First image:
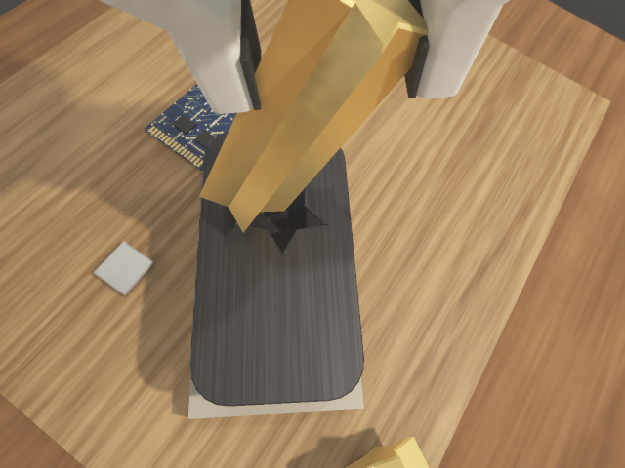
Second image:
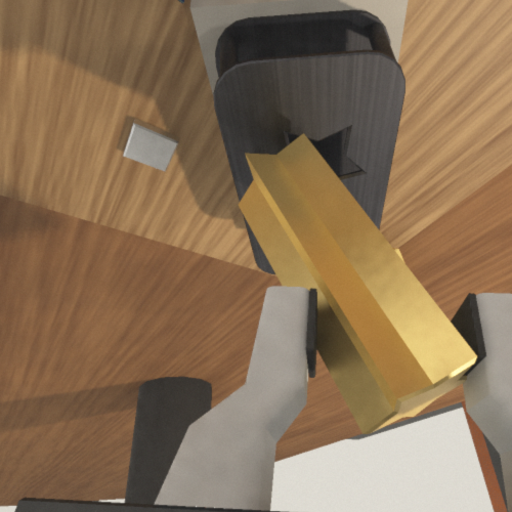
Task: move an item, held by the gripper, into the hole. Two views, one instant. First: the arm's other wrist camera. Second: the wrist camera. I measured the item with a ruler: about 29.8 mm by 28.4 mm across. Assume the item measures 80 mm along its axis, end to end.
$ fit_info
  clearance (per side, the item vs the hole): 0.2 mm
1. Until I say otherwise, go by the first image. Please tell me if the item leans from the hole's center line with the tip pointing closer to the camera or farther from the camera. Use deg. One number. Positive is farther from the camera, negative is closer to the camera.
-1
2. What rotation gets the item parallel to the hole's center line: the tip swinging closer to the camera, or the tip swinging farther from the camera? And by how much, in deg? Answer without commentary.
Farther, 1°
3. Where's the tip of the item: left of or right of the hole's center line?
Left
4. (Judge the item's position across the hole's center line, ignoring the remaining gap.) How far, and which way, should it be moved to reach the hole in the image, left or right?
13.4 mm right
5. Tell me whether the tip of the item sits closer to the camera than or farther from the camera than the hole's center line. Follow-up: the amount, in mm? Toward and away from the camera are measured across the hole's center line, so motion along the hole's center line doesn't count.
Farther, 3.8 mm
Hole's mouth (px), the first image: [281, 210]
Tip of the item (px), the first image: [243, 192]
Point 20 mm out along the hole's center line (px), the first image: [283, 183]
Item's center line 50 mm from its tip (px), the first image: [304, 96]
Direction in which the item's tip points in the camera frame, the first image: [-0.44, 0.39, 0.81]
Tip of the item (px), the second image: [278, 176]
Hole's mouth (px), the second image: [318, 165]
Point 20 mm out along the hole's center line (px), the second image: [325, 210]
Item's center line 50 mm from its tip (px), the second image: [357, 296]
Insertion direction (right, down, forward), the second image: [-0.11, -0.86, 0.50]
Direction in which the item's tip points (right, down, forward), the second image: [-0.45, -0.75, 0.48]
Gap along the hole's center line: 7.2 mm
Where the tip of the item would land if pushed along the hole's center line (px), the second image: [277, 160]
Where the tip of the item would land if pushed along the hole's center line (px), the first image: [244, 202]
